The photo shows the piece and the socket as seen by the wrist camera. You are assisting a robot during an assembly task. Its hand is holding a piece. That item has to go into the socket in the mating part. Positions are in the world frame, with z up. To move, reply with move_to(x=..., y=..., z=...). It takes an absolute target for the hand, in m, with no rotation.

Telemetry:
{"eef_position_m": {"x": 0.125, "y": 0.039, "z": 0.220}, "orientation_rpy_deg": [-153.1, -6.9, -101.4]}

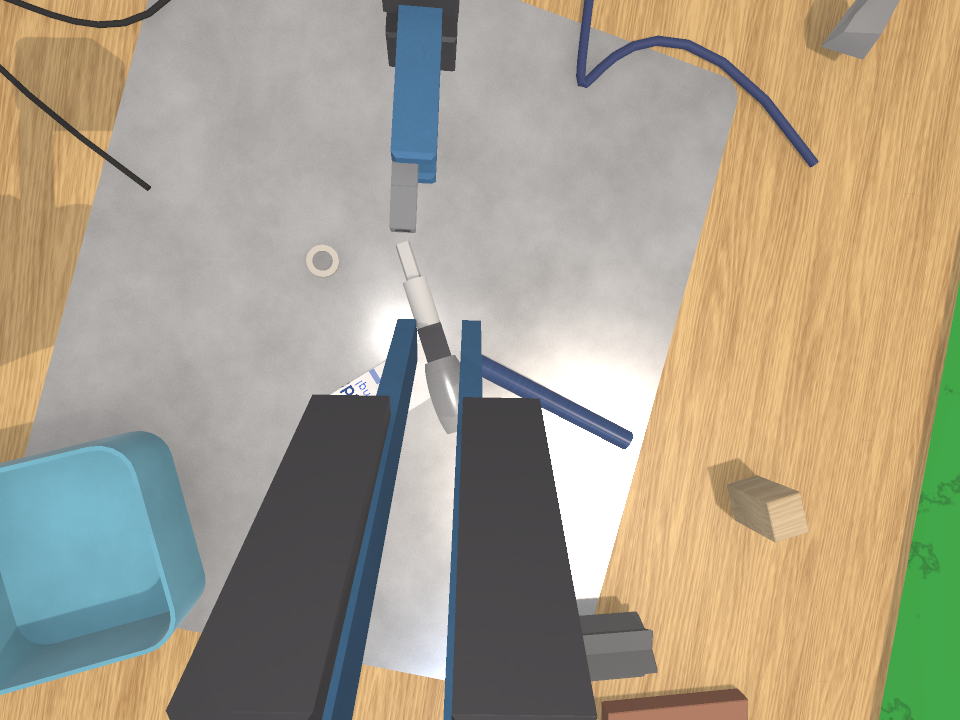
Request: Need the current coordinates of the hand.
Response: {"x": 0.125, "y": 0.039, "z": 0.220}
